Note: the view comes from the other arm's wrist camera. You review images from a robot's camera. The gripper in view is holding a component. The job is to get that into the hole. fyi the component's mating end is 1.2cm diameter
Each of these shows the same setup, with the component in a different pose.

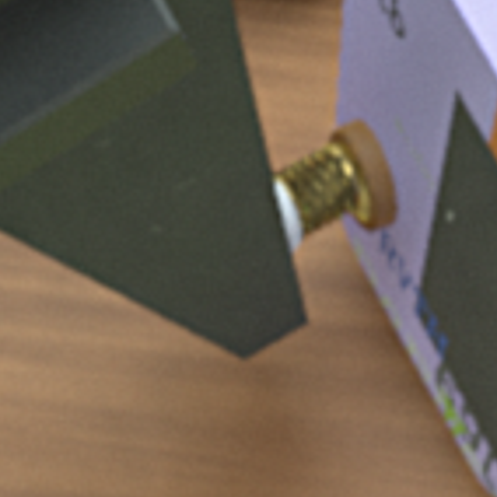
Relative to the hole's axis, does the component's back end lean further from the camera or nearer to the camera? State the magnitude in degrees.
3 deg nearer
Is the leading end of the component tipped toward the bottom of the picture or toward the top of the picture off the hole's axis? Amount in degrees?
5 deg up
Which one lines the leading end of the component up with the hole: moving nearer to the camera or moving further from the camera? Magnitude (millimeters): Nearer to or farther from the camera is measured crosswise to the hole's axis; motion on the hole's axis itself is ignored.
1.0 mm further

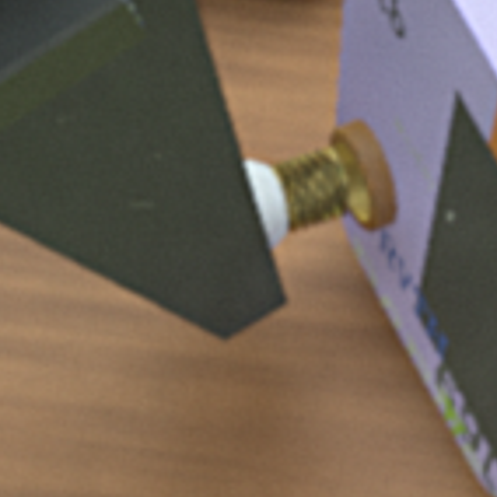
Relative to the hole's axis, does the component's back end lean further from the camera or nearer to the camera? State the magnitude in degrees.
5 deg nearer
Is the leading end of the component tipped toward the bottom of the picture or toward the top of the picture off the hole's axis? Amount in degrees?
5 deg down
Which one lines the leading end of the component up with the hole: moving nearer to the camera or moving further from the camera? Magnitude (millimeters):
2.8 mm nearer

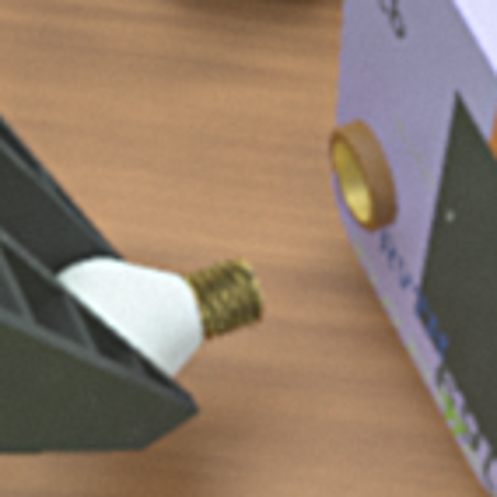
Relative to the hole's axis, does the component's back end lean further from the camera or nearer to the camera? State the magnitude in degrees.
8 deg nearer
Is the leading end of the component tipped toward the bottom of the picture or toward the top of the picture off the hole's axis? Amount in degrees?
4 deg down
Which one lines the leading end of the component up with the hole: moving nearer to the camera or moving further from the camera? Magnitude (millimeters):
4.5 mm nearer

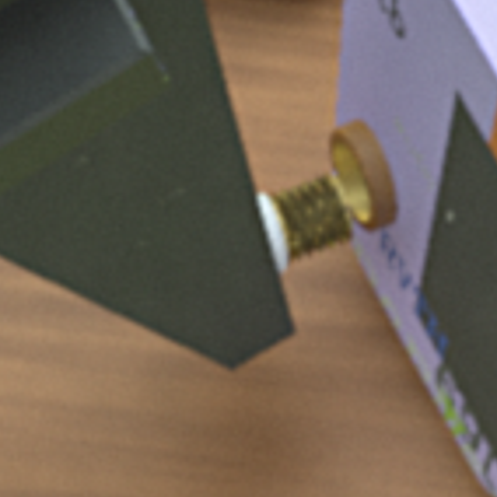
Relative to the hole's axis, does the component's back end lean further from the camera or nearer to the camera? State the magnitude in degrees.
4 deg further
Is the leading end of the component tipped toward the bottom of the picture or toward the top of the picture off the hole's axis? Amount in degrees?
2 deg down
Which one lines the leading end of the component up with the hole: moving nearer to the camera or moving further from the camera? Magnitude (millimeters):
4.2 mm further
